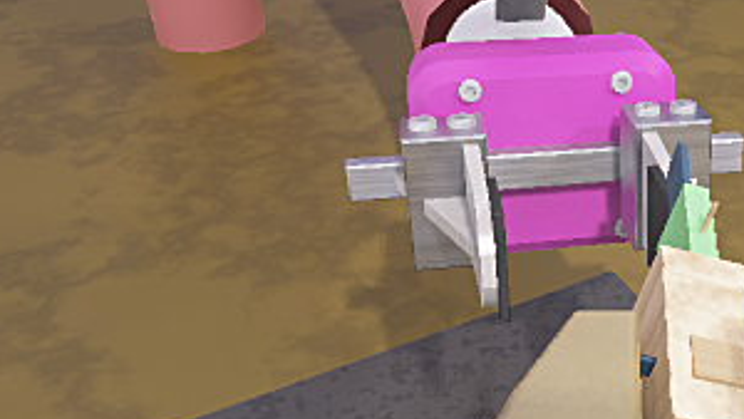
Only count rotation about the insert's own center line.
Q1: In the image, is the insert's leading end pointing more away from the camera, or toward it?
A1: away
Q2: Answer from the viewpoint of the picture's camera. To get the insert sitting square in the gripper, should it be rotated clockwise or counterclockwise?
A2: counterclockwise
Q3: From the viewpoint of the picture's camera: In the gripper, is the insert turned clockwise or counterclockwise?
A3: clockwise
